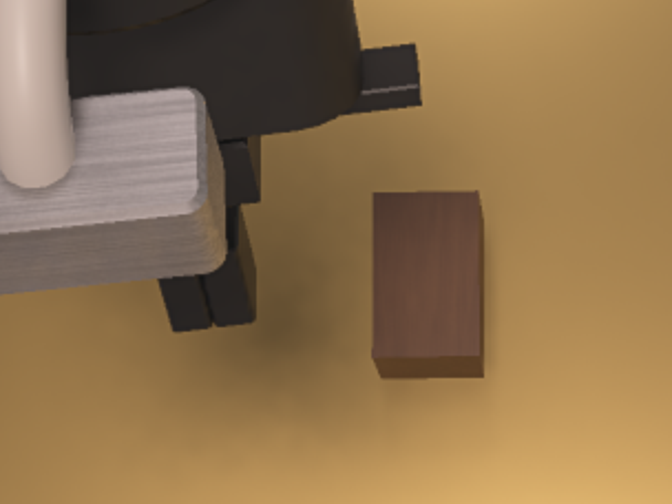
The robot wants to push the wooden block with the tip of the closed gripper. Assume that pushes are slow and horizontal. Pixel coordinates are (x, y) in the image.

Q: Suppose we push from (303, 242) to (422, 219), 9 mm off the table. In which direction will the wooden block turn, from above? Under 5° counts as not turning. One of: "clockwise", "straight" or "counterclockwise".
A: clockwise
